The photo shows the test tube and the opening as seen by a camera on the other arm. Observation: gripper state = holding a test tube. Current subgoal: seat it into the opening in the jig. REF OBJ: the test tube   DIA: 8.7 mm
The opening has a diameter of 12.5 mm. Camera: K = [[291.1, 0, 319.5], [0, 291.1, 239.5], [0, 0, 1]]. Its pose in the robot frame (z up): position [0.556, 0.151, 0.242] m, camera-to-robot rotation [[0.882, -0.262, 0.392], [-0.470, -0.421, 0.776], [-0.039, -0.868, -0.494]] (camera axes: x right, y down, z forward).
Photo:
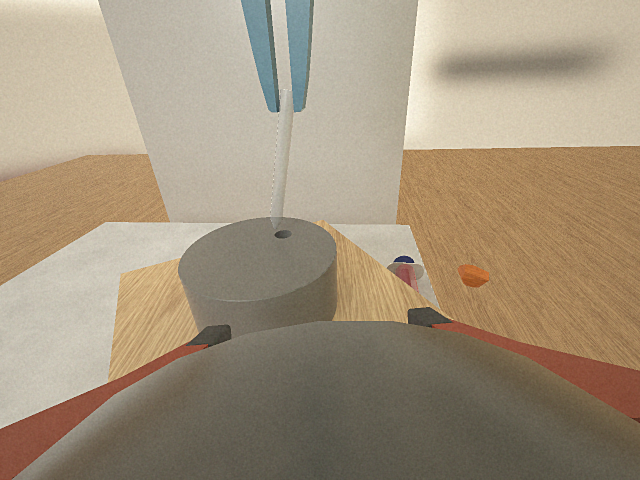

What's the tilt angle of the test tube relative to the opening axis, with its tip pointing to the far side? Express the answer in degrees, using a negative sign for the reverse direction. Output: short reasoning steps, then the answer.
If it were straight, the test tube would be seen about 63° from end-on
It's seen about 64° from end-on
Its rear end leans 64 - 63 = 1° to the far side, so its tip points to the near side
Final answer: -1

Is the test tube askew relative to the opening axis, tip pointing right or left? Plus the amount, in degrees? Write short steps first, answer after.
Tip at (275, 228)
50 mm back along its center line: (282, 156)
If it were straight, that would be at (266, 156)
The difference has a component of 15.9 px right
At about 1.63 px/mm, that's 15.9 / 1.63 = 9.8 mm
Its rear end leans asin(9.8 / 50) = 11° that way, so its tip points left
Final answer: Left, 11°

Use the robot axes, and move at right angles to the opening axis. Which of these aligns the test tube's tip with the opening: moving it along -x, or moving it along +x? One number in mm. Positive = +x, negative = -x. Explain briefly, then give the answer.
Move right ≈ 4.9 mm, along [0.95, -0.31, 0.00]
Move to the far side ≈ 0.6 mm, along [0.31, 0.95, 0.00]
x: 4.9 × 0.95 + 0.6 × 0.31 = 4.8 mm
Final answer: 4.8

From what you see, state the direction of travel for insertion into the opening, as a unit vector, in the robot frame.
[0.00, 0.00, -1.00]

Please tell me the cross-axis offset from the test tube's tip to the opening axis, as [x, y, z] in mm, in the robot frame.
[4.9, -1.0, 0.0]

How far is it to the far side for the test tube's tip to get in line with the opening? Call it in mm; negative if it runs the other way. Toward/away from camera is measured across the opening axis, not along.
0.6

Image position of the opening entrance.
(283, 234)

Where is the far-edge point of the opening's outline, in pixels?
(282, 230)

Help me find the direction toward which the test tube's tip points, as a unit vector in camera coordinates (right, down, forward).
[-0.15, 0.88, 0.46]

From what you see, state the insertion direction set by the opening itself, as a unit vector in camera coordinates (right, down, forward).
[0.04, 0.87, 0.49]

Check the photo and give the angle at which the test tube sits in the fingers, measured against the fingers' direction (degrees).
11°

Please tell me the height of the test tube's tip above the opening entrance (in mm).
5.5 mm

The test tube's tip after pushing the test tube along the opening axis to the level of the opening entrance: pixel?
(276, 235)
